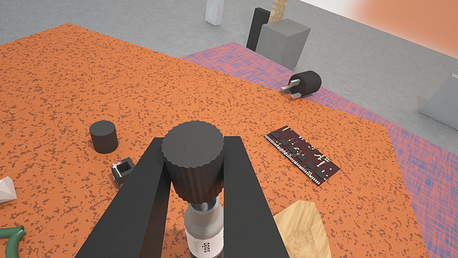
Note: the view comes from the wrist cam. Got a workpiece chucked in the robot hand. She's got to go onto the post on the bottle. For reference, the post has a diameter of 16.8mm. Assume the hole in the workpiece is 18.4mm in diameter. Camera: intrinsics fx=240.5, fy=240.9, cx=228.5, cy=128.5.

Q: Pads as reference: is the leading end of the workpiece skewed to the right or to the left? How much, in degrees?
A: 0°
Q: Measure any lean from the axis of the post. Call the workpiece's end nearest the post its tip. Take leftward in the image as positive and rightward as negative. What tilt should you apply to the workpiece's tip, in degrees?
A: 3°
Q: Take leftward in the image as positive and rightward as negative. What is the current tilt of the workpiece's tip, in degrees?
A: -3°
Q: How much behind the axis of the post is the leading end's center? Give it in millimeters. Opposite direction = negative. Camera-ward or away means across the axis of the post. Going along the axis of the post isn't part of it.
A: -6.6
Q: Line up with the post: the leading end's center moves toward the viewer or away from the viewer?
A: Away
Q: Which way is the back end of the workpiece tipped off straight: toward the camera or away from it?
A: The back end is tipped toward the camera.
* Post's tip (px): (203, 199)
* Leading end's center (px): (199, 179)
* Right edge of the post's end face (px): (219, 197)
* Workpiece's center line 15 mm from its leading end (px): (195, 158)
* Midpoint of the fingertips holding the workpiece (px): (198, 143)
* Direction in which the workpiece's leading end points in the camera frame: [0.01, 0.70, 0.72]
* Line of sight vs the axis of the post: 33°
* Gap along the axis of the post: 25.5 mm
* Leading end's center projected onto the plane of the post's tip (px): (202, 211)
